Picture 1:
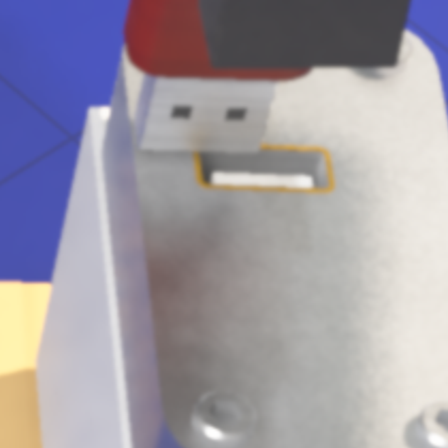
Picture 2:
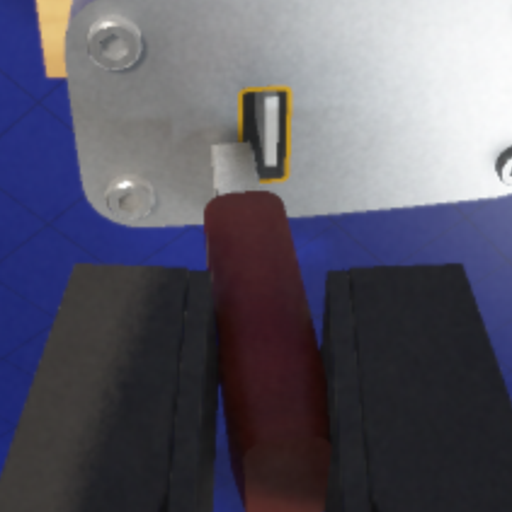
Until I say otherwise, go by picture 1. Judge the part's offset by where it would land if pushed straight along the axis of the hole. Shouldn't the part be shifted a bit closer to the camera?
Yes
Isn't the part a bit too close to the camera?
No
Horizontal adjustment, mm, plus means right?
7.1 mm
